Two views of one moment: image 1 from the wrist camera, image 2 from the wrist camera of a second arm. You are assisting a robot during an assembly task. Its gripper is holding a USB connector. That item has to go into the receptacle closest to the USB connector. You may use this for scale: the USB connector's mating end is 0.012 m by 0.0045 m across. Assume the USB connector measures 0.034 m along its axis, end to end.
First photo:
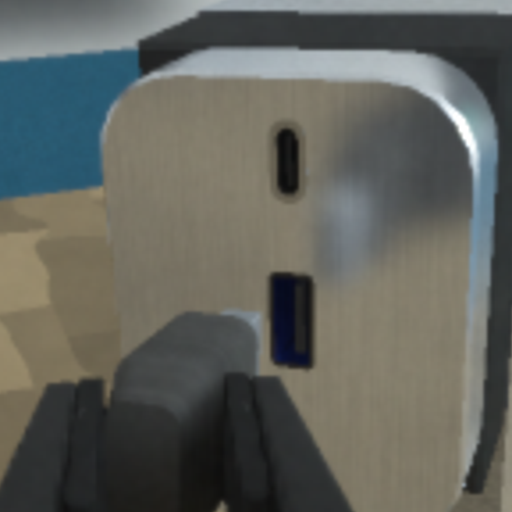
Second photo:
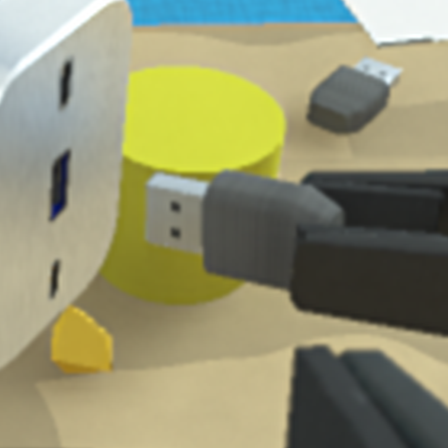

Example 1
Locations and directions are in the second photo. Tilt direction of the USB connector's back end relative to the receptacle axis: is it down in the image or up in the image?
up

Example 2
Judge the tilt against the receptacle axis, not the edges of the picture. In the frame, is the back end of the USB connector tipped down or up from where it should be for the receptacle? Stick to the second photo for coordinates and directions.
up

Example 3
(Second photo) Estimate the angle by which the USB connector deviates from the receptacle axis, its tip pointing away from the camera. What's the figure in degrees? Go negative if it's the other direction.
2

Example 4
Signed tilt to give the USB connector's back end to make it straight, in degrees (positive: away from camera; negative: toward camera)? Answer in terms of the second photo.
+2°

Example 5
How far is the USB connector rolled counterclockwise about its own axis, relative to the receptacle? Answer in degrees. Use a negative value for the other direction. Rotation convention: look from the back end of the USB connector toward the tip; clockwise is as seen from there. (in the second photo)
-2

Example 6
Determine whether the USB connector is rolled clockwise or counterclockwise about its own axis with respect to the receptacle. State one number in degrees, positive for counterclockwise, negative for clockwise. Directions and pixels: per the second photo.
-2

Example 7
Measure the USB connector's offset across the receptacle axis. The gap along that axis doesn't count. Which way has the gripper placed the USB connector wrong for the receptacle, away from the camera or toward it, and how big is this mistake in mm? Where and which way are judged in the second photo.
Toward the camera, 2.1 mm.

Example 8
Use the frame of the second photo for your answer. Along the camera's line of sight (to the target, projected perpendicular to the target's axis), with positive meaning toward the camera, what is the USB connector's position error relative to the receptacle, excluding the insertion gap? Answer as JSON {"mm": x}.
{"mm": 2.1}

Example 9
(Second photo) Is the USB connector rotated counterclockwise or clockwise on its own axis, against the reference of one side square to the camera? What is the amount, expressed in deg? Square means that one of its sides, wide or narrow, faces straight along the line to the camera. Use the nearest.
counterclockwise, 33°

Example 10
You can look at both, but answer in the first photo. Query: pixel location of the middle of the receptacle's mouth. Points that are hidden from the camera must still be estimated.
(291, 321)

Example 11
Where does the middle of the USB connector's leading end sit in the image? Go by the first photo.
(242, 359)

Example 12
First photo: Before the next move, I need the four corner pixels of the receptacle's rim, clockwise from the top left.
(272, 276), (308, 279), (310, 365), (275, 361)

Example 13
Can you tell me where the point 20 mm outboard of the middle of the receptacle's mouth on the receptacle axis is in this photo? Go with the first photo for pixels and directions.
(242, 385)

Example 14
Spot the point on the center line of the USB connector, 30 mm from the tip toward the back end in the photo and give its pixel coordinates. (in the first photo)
(157, 451)

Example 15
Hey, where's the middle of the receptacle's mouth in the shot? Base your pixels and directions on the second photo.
(59, 185)

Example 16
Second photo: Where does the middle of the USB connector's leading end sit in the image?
(151, 207)

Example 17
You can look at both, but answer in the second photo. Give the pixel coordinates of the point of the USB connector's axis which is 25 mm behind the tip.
(283, 235)

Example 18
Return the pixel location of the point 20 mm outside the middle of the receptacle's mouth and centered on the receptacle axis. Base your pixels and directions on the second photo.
(154, 223)

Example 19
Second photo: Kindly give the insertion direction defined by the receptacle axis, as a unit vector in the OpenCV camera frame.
[-0.82, -0.38, 0.43]

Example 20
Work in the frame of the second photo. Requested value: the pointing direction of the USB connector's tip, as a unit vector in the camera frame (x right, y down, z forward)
[-0.85, -0.24, 0.47]

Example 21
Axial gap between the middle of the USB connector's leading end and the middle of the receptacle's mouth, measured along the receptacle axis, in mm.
19.2 mm

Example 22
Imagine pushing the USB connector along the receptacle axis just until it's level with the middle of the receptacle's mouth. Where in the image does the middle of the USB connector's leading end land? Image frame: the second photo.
(60, 171)

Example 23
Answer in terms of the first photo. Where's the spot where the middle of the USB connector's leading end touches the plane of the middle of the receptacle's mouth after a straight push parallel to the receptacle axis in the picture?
(290, 299)

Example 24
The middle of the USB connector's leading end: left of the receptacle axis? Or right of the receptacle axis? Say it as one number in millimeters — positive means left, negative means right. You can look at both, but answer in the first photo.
0.3
